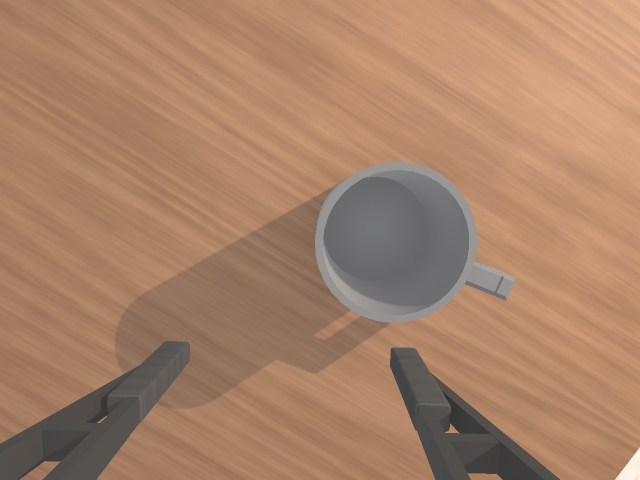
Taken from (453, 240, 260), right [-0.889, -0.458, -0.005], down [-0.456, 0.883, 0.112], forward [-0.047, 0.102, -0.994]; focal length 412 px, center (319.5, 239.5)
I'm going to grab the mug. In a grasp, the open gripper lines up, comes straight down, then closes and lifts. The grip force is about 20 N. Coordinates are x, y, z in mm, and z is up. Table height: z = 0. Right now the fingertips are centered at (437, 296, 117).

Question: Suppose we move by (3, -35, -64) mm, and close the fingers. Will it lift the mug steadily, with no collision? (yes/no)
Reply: yes

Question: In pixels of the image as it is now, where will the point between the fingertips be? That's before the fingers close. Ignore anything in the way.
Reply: (326, 243)

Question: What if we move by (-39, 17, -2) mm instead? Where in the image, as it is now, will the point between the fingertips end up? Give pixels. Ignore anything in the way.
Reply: (364, 437)

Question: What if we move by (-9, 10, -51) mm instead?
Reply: (305, 339)
